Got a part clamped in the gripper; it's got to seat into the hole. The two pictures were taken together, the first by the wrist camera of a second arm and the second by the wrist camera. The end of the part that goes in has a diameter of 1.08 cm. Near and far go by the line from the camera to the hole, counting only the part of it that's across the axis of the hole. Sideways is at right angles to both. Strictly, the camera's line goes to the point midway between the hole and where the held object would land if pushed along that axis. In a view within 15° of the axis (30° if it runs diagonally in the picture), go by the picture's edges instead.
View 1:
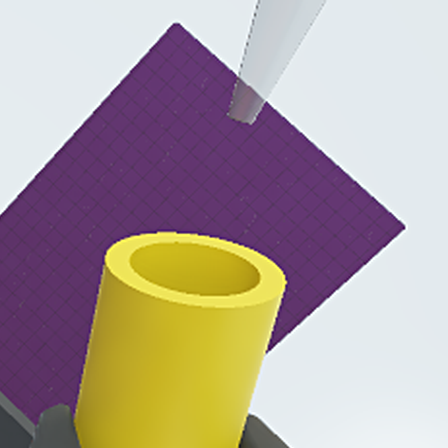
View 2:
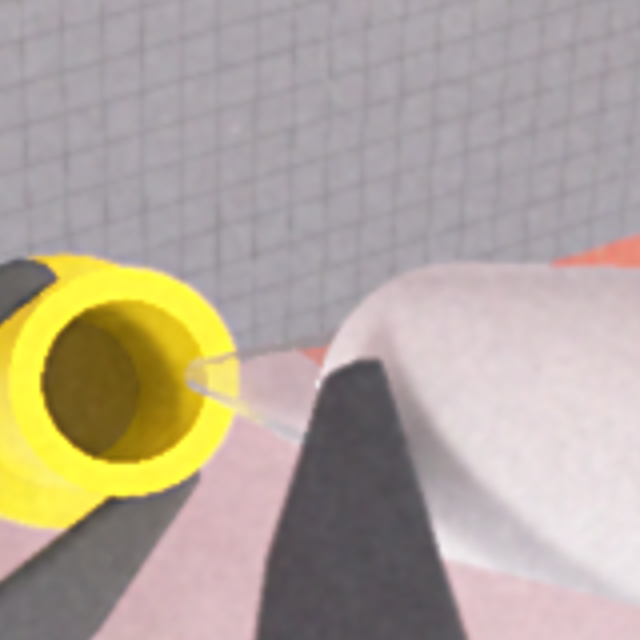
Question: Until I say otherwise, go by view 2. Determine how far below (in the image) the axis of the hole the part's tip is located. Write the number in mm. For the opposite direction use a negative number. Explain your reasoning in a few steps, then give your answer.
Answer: Tip at [200, 374], hole at [123, 381]
Gap along the axis ≈ 13.2 mm
Pushed straight in, it lands at [165, 380]
Its miss has a component of 1.8 px up in the image
Scale that way ≈ 14.06 px/mm
Offset = 1.8 / 14.06 = 0.1 mm
Answer: -0.1

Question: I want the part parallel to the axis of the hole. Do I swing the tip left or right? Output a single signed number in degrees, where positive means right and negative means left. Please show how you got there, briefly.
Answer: Tip at [200, 374]
30 mm back along its center line: [450, 408]
If it were straight, that would be at [310, 358]
The difference has a component of 146.6 px right
At about 18.99 px/mm, that's 146.6 / 18.99 = 7.7 mm
Its back end leans asin(7.7 / 30) = 15° that way, so its tip points left
Answer: 15

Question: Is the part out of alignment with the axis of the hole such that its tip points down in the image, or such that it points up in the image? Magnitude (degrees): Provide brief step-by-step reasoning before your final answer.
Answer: Tip at [200, 374]
30 mm back along its center line: [450, 408]
If it were straight, that would be at [310, 358]
The difference has a component of 50.2 px down in the image
At about 18.73 px/mm, that's 50.2 / 18.73 = 2.7 mm
Its back end leans asin(2.7 / 30) = 5° that way, so its tip points up in the image
Answer: up, 5°
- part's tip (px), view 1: [239, 120]
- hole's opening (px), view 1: [194, 267]
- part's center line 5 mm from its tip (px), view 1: [264, 62]
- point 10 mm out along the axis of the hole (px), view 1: [219, 164]
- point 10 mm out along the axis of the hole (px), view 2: [148, 377]
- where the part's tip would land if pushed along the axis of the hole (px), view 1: [205, 257]
